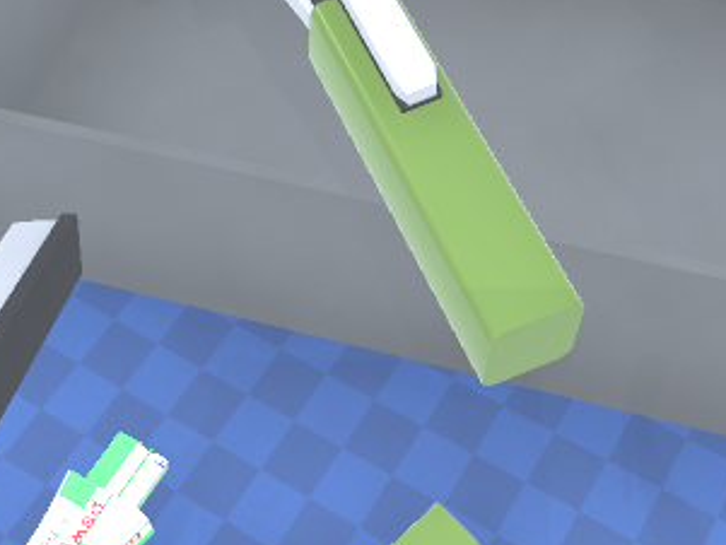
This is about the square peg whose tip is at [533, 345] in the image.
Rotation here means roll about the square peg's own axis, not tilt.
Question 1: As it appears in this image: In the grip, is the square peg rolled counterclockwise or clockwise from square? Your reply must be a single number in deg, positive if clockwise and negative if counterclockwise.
7
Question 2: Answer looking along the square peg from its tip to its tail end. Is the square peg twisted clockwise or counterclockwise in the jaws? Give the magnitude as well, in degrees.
Clockwise, 7°
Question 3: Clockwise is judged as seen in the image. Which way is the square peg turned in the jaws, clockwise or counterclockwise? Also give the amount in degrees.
Clockwise, 7°
